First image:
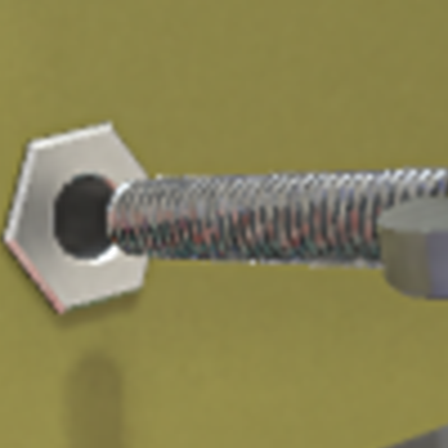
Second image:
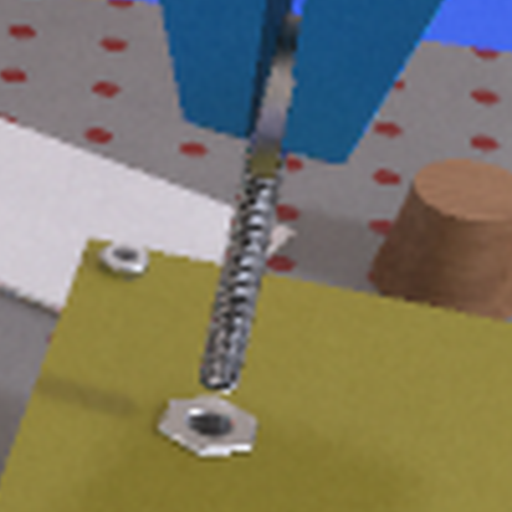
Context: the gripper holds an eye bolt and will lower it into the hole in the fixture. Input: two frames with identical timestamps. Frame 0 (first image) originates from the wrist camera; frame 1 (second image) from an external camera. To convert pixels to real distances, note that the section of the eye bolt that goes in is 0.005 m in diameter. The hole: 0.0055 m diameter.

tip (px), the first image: (137, 218)
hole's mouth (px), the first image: (90, 218)
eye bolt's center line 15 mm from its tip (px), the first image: (274, 218)
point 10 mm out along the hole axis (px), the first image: (171, 218)
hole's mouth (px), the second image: (209, 422)
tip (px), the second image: (218, 382)
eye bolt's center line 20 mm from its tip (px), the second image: (248, 240)
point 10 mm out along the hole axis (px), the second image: (224, 353)
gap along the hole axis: 6 mm
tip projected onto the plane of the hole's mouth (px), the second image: (209, 422)
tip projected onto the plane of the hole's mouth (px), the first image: (90, 218)

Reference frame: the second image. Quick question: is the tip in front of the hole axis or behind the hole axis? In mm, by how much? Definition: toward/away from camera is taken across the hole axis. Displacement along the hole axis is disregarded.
0 mm

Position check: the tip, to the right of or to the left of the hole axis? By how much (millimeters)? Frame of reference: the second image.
0 mm

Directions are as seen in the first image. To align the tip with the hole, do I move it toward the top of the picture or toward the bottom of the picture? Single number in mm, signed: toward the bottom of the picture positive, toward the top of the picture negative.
0
